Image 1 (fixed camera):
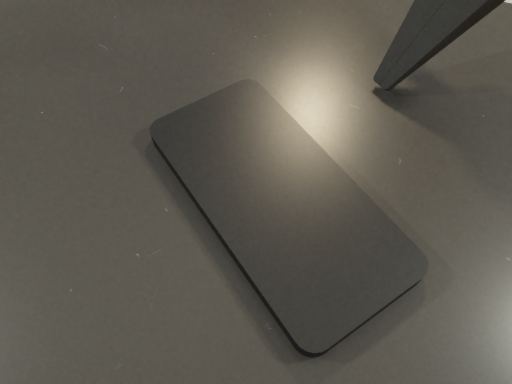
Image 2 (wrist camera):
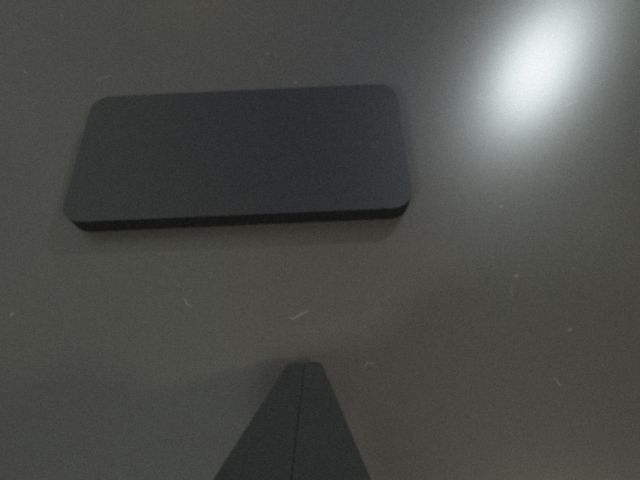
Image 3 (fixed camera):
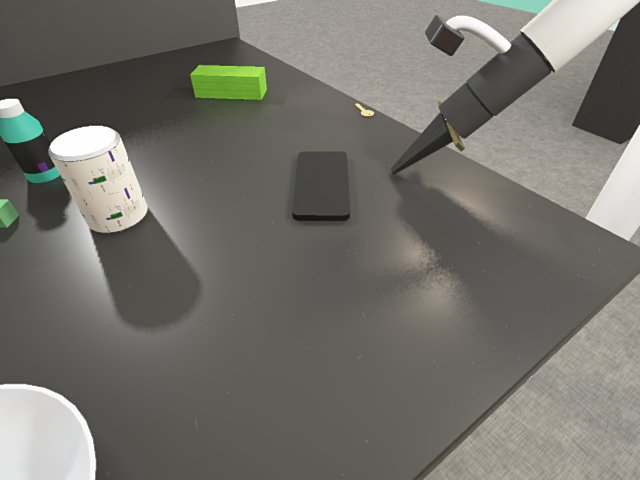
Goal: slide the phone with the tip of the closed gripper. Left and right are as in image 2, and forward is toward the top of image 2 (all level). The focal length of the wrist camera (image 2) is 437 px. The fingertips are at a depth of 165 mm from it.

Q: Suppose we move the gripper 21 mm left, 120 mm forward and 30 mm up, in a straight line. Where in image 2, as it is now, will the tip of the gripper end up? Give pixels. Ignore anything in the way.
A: (259, 77)

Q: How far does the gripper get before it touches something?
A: All the way
